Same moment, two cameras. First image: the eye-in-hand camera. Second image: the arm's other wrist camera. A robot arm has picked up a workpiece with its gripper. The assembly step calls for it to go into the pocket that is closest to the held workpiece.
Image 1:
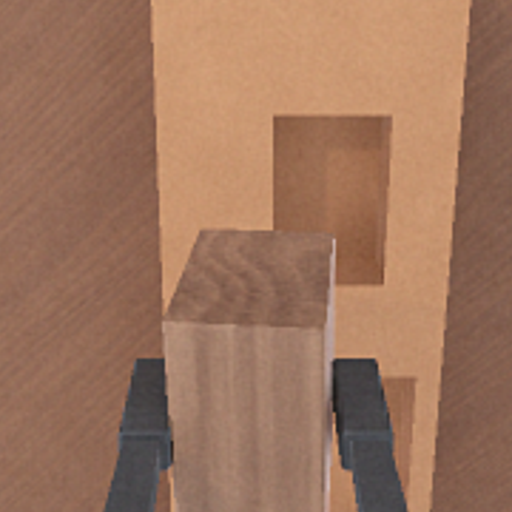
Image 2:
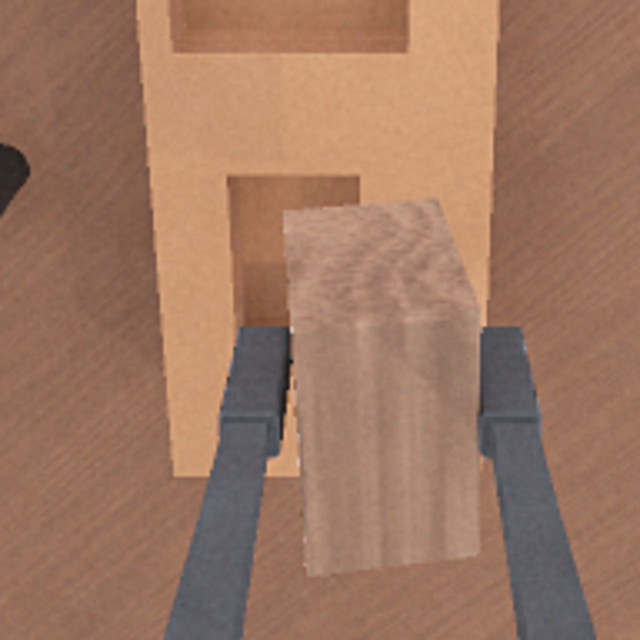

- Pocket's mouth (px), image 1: (330, 202)
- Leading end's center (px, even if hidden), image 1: (269, 324)
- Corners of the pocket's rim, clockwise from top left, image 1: (273, 114), (392, 114), (383, 285), (272, 285)
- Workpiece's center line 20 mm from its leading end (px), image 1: (256, 390)
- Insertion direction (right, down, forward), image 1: [0.00, -0.31, 0.95]
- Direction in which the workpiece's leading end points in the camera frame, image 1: [0.12, -0.31, 0.94]
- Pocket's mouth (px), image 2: (296, 269)
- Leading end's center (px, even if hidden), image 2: (364, 312)
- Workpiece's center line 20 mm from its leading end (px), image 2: (379, 391)
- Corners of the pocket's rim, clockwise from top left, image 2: (226, 174), (360, 174), (361, 358), (236, 358)
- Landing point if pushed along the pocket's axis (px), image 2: (366, 219)
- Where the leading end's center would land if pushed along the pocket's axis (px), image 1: (267, 247)

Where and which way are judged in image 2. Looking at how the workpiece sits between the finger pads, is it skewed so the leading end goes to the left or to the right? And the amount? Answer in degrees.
7° left

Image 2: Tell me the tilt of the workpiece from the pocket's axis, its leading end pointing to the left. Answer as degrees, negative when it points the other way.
7

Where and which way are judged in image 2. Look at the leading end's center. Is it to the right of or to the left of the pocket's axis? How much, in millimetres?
12.8 mm right

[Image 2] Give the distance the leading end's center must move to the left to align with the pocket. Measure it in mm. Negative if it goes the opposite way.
12.8

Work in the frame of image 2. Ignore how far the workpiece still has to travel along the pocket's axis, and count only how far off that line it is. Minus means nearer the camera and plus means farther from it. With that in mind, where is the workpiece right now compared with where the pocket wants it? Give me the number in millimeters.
-12.3 mm

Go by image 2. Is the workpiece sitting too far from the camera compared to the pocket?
No
